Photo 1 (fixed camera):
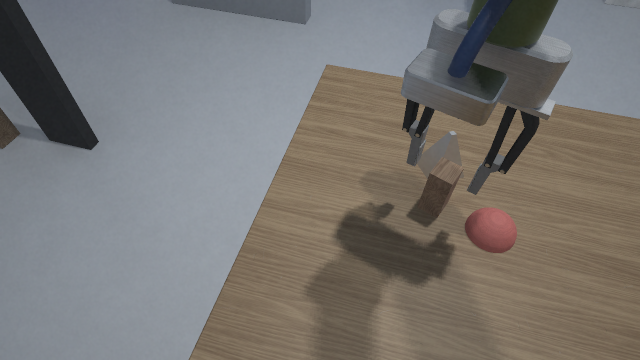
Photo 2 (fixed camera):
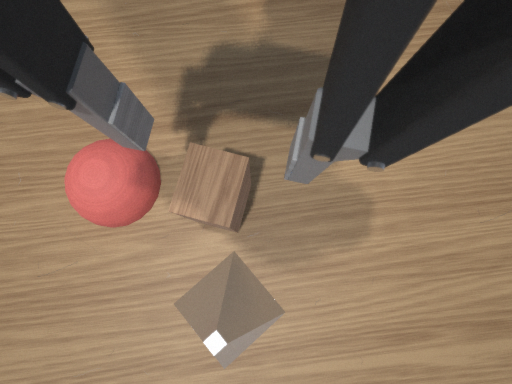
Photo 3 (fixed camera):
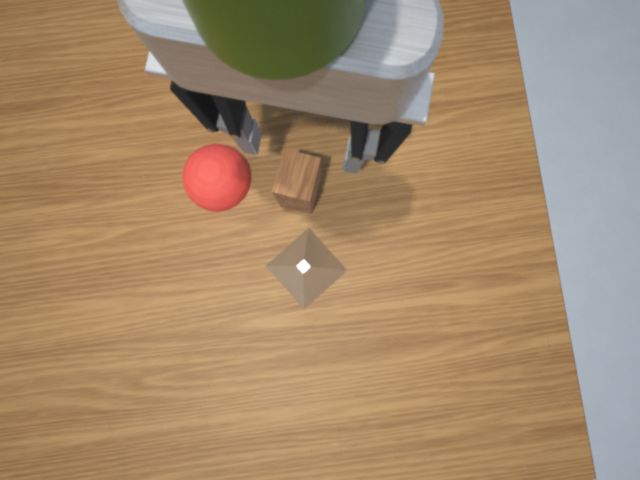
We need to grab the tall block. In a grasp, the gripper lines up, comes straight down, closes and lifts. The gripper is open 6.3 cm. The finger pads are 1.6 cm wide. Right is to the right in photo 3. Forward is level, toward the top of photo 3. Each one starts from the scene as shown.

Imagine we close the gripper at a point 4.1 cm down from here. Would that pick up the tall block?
Yes.

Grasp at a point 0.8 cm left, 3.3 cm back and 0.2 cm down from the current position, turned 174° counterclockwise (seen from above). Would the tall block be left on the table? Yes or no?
Yes

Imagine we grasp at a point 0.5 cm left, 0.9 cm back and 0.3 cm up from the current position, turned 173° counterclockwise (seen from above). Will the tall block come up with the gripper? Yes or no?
No

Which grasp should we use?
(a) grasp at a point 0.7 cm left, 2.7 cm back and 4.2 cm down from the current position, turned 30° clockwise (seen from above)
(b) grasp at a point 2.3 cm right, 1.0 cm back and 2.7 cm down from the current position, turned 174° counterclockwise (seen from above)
(a)

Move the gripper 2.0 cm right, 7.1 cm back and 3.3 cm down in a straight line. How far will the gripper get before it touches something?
About 3.7 cm

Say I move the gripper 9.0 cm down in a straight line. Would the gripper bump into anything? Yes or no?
Yes

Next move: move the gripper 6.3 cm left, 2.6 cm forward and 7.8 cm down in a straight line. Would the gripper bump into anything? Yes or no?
Yes

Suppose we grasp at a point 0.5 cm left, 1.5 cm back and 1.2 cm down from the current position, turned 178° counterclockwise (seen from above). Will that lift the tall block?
Yes.

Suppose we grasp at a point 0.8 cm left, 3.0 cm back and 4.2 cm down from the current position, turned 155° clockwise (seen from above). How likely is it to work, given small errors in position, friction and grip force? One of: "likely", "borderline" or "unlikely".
borderline

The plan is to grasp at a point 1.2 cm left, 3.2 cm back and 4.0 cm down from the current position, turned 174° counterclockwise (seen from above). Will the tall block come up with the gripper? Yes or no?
Yes

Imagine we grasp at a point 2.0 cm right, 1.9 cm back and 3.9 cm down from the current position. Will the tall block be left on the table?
Yes.

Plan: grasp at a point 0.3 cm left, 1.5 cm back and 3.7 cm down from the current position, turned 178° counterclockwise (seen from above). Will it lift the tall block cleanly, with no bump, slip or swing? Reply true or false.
true
